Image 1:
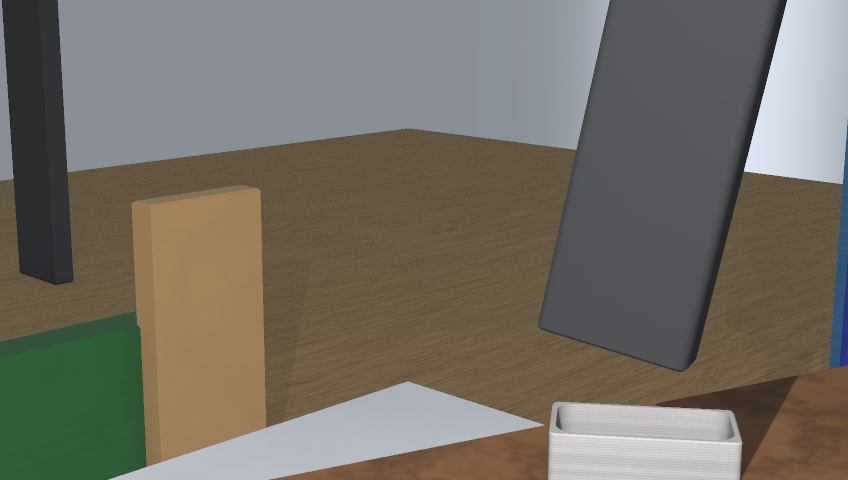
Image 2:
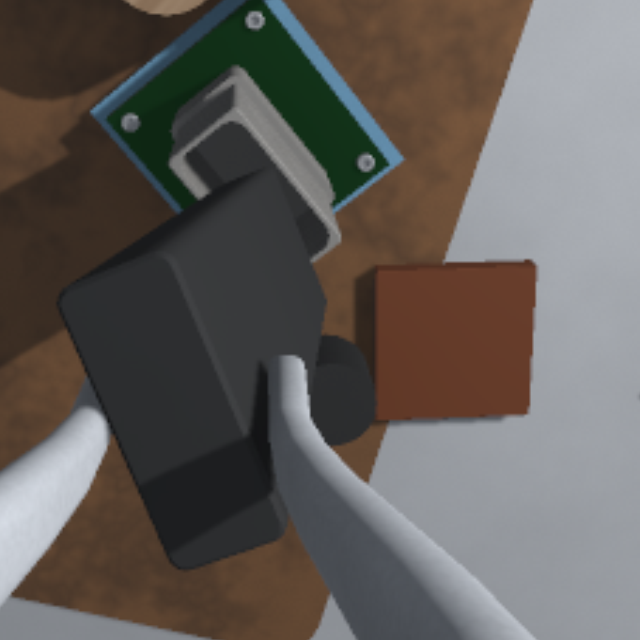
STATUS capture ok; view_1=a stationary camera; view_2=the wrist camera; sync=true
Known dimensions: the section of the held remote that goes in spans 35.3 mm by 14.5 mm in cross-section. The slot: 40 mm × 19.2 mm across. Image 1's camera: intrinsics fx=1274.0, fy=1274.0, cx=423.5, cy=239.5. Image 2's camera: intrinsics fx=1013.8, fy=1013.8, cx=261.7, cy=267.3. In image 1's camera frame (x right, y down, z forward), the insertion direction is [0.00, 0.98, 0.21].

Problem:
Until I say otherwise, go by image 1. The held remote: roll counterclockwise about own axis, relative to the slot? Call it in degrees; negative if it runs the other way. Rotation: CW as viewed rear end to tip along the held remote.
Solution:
-16
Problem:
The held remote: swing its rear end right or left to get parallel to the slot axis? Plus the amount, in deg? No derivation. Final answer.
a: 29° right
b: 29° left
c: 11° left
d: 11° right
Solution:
c
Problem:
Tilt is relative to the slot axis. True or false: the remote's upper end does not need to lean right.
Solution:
true
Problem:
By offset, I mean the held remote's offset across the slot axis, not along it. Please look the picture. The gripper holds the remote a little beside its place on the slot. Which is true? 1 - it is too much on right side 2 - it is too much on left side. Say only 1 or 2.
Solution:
2
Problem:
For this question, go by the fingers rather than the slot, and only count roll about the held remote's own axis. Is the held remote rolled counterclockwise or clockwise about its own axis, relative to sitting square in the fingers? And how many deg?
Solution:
counterclockwise, 22°
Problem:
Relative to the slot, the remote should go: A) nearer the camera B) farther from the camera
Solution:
A
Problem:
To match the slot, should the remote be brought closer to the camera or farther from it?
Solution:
Closer
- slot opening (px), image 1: (643, 421)
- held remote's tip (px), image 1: (616, 344)
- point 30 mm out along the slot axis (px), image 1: (649, 295)
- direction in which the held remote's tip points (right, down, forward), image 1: [-0.19, 0.96, 0.23]
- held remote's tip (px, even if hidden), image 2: (272, 247)
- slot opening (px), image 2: (256, 202)
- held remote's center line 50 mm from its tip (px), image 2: (247, 289)
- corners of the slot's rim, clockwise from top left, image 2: (173, 163), (235, 113), (336, 239), (276, 285)
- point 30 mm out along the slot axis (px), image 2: (258, 236)
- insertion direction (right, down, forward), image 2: [-0.02, -0.31, 0.95]
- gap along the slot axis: 17.9 mm
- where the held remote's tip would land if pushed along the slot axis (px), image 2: (269, 226)
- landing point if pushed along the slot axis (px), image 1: (613, 417)
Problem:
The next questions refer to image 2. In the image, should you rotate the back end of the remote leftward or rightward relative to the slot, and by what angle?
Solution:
Rightward, 6°
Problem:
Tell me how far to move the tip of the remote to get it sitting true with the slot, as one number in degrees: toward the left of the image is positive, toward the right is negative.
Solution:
6°
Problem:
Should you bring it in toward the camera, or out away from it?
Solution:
In toward the camera
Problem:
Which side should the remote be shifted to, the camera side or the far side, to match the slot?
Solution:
The camera side, 6.5 mm.
